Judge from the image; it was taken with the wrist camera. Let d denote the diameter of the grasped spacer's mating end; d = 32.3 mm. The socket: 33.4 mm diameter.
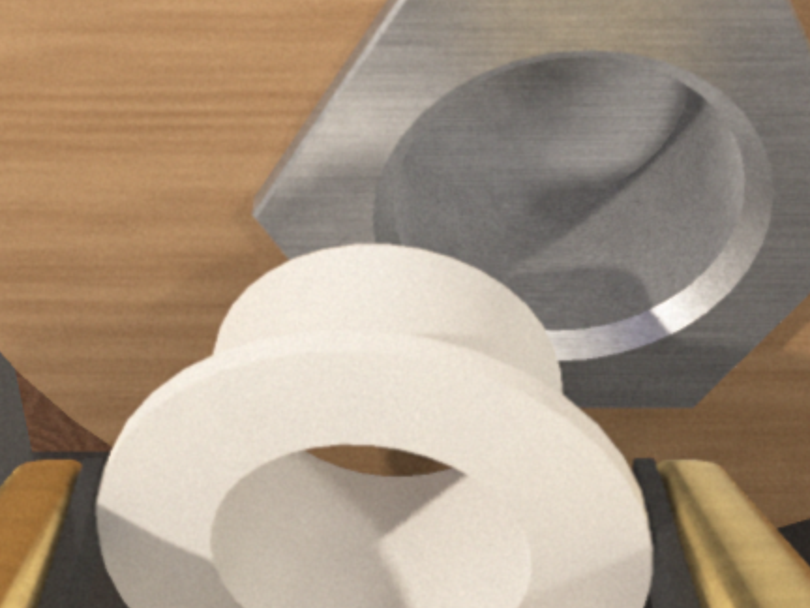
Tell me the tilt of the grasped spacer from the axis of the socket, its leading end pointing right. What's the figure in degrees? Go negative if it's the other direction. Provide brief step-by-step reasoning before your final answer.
Leading end at (385, 381)
10 mm back along its center line: (376, 474)
If it were straight, that would be at (386, 477)
The difference has a component of 9.5 px left
At about 11.71 px/mm, that's 9.5 / 11.71 = 0.8 mm
Its back end leans asin(0.8 / 10) = 5° that way, so its leading end points right
=> 5
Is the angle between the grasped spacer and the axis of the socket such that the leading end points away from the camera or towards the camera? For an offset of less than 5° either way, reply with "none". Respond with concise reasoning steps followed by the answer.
If it were straight, the grasped spacer would be seen about 49° from end-on
It's seen about 47° from end-on
Its back end leans 49 - 47 = 2° towards the camera, so its leading end points away from the camera
=> none
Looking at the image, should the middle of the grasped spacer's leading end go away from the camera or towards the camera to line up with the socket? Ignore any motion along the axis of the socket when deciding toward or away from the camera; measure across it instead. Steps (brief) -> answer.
Leading end at (385, 381), socket at (571, 218)
Gap along the axis ≈ 7.5 mm
Pushed straight in, it lands at (384, 320)
Its miss has a component of 82.9 px away from the camera
Scale that way ≈ 7.79 px/mm
Offset = 82.9 / 7.79 = 10.6 mm
=> Towards
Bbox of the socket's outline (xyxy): [395, 71, 751, 345]
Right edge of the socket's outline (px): (751, 199)
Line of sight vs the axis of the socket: 42°
